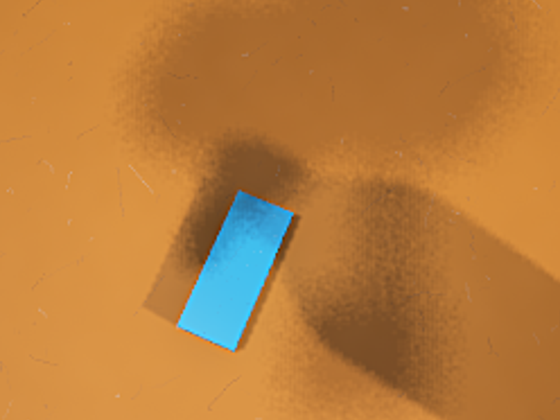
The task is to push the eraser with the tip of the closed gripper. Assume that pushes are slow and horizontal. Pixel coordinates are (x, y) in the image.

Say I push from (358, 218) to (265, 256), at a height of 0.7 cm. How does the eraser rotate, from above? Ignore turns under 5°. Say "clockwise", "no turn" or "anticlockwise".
anticlockwise
